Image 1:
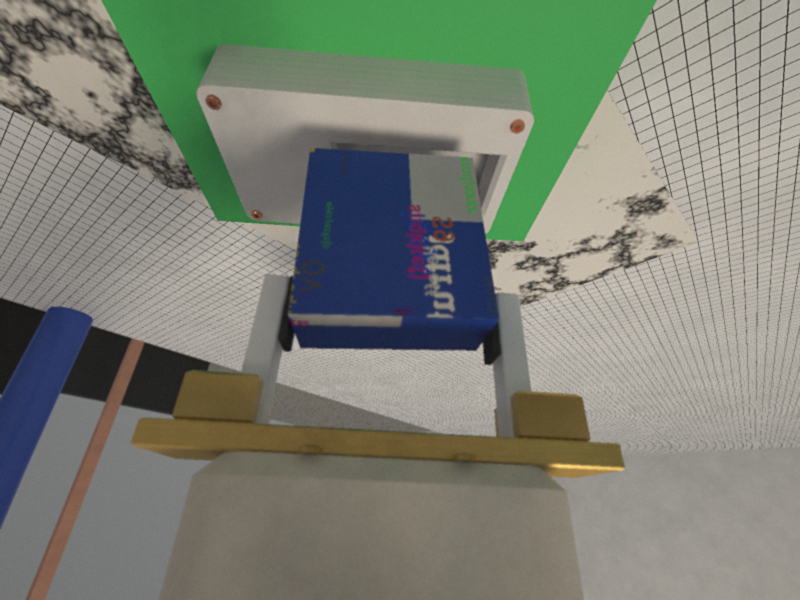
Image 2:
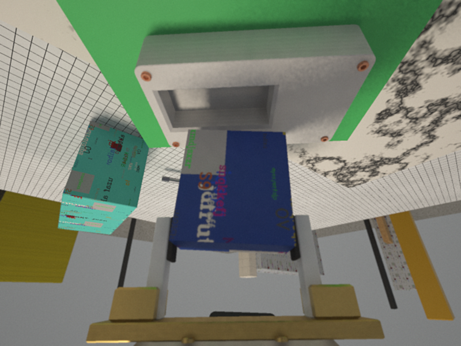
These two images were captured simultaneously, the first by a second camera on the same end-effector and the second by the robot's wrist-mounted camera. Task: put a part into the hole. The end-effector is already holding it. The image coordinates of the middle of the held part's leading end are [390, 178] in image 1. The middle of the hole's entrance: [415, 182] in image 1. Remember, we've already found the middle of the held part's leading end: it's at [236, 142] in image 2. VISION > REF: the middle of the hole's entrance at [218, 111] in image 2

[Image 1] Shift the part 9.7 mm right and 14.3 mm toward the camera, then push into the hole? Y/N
No. That move goes the wrong way. Swing the part's tail end 3° left, pivoting on its leading end. Move the part 9.7 mm right and 14.3 mm away from the camera. Then guide it straight in.

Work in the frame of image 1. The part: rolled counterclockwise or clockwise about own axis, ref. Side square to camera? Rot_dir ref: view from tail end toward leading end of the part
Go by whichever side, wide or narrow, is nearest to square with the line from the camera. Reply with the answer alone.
Clockwise

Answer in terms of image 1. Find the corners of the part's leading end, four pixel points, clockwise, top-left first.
[310, 147], [472, 157], [457, 204], [316, 197]

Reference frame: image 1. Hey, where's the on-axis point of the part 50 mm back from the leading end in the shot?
[392, 295]

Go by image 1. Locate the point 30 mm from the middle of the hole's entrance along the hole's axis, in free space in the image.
[413, 239]

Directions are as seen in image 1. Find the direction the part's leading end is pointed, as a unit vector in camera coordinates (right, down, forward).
[-0.02, -0.87, 0.49]

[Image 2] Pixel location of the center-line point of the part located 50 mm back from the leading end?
[233, 221]

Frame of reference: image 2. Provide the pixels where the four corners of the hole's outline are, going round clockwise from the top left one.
[156, 93], [275, 87], [268, 126], [172, 130]

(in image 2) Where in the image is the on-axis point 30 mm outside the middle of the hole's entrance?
[217, 153]

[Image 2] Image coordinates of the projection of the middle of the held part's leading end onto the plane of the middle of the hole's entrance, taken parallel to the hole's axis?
[235, 126]

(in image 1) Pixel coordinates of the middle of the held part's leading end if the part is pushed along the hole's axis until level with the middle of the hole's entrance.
[392, 153]

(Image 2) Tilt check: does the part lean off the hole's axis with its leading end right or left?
Right
